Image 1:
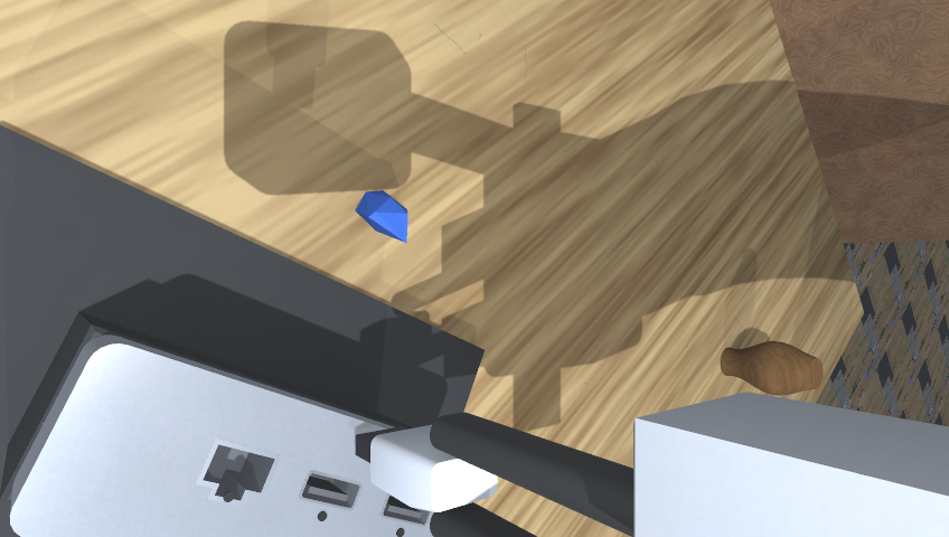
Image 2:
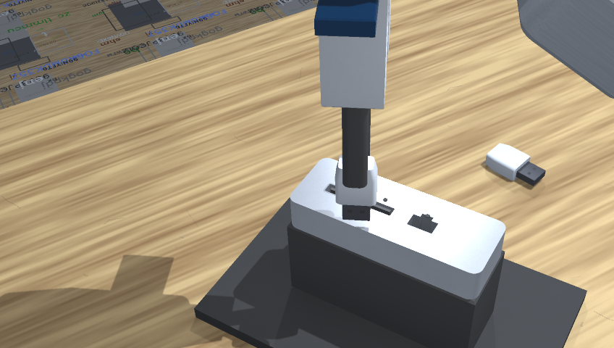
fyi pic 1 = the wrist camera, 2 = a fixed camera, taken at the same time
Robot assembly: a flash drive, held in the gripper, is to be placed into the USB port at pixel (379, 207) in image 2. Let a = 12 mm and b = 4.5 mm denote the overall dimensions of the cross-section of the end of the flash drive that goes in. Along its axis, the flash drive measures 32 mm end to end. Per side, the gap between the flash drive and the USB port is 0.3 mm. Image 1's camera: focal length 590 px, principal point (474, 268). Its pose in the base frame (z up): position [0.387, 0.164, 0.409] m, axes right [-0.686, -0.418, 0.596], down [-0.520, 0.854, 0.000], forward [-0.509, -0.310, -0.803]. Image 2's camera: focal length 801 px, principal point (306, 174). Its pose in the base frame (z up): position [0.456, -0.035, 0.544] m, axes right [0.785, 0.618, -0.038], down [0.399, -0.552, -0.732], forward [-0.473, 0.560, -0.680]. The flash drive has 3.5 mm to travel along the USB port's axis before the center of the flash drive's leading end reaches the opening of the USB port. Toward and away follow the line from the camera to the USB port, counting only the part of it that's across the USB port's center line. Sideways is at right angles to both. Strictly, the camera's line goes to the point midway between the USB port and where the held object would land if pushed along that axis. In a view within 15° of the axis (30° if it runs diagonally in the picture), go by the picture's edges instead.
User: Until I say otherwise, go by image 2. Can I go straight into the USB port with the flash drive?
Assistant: No. Turn the flash drive 24° clockwise, as seen from its back end. Shift the flash drive 10 mm right and 10 mm away from the camera. Then guide it straight in.
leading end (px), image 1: (379, 440)
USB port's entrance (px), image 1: (331, 490)
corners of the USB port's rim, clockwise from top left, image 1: (310, 472), (360, 485), (351, 508), (300, 496)
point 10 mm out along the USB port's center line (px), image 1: (351, 505)
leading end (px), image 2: (356, 216)
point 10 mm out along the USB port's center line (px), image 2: (380, 191)
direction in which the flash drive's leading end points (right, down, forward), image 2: [0.04, 0.73, 0.69]
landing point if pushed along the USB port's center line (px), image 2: (356, 222)
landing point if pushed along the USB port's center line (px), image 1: (372, 436)
